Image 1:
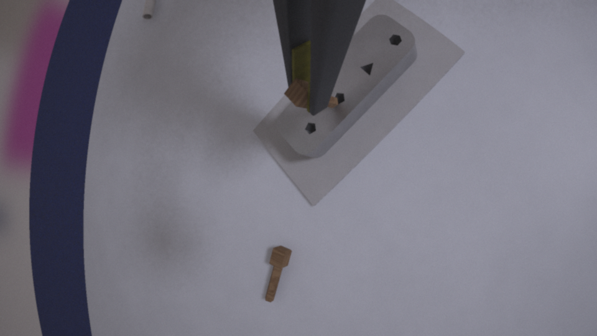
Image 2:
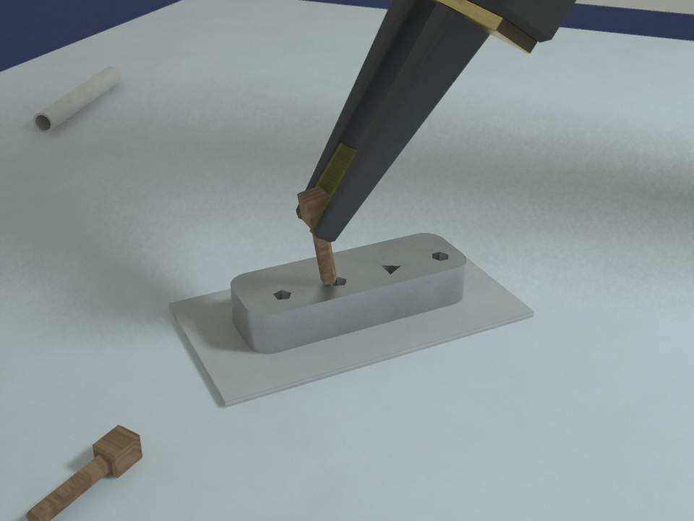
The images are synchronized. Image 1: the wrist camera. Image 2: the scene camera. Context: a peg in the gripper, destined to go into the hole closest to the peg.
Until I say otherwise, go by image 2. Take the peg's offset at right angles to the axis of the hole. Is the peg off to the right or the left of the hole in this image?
The left

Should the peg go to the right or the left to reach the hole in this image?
The right

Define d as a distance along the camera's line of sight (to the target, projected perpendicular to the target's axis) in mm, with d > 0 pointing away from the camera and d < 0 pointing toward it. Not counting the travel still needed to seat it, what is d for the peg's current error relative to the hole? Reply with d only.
-2.0

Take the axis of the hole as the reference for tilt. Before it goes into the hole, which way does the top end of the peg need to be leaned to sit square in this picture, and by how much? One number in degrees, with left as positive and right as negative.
-8.6°

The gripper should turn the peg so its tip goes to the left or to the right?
So the tip goes to the left.

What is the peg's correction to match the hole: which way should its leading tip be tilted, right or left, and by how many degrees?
Left, 8.6 degrees

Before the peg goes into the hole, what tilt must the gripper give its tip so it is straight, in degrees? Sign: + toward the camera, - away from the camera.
+6.3°
